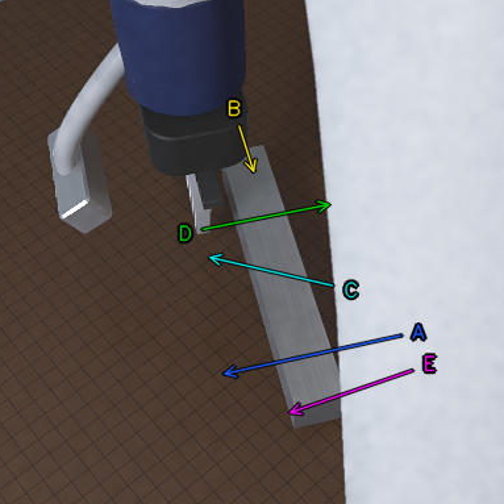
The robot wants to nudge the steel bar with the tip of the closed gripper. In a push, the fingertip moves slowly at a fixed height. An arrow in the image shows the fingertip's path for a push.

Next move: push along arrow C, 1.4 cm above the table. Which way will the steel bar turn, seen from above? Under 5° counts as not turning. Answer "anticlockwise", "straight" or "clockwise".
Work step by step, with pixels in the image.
The push goes from [332, 285] to [210, 257].
In the image, it goes mostly left.
The center of mass is at [277, 274].
The push's line passes through the center of mass.
Pushing left, through the center of mass, slides it with almost no turn.
Answer: straight
